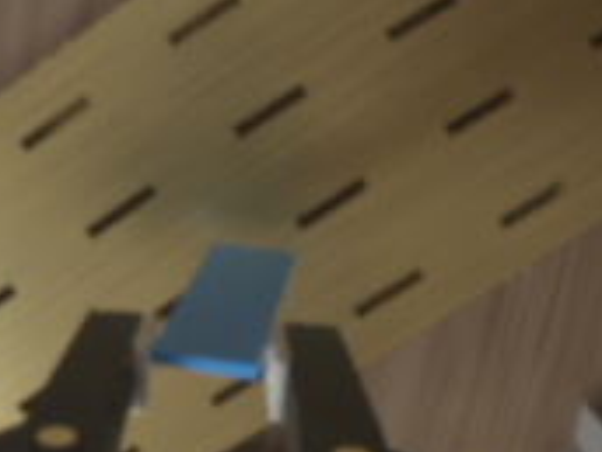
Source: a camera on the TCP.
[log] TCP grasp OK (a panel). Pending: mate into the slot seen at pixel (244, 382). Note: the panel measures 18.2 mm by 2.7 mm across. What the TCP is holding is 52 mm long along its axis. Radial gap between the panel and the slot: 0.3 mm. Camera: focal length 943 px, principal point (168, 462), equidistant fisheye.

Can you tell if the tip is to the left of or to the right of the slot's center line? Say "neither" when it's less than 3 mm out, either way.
right

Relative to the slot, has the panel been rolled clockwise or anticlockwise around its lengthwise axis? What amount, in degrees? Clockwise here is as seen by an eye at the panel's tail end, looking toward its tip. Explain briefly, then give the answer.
Across its tip, its midline runs from (212, 247) to (297, 258)
Matched to the slot, that would run from (219, 272) to (290, 232)
So it's rolled about 38° clockwise
Answer: clockwise, 38°

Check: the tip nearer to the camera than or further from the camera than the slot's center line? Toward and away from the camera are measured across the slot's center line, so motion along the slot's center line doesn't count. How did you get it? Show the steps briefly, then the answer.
Tip at (254, 253), slot at (244, 382)
Gap along the axis ≈ 17.3 mm
Pushed straight in, it lands at (251, 235)
Its miss has a component of 145.9 px nearer to the camera
Scale that way ≈ 4.06 px/mm
Offset = 145.9 / 4.06 = 35.9 mm
Answer: nearer

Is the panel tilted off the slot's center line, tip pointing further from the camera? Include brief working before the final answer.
Tip at (254, 253)
50 mm back along its center line: (205, 360)
If it were straight, that would be at (266, 324)
The difference has a component of 32.7 px further from the camera
At about 5.78 px/mm, that's 32.7 / 5.78 = 5.7 mm
Its tail end leans asin(5.7 / 50) = 7° that way, so its tip points nearer to the camera
Answer: no

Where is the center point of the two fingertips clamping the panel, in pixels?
(211, 344)

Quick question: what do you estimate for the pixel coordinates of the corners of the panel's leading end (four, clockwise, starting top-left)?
(212, 242), (297, 252), (296, 264), (212, 253)

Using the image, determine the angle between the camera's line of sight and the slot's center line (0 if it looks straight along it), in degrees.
21°

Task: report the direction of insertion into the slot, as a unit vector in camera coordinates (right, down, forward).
[0.05, -0.44, 0.90]

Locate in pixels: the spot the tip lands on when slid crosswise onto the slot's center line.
(246, 410)

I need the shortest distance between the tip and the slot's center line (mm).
36.4 mm
